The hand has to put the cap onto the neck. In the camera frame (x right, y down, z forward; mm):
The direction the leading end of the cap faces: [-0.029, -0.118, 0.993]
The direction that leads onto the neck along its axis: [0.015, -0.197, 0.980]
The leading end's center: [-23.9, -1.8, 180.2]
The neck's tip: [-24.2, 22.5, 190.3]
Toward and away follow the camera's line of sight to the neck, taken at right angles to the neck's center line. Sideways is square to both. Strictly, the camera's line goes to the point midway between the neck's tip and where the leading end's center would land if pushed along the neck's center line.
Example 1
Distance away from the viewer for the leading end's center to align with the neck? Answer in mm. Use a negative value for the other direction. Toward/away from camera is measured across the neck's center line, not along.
22.6
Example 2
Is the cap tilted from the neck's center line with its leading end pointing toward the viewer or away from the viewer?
away
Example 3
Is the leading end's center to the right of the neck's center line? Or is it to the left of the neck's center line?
left
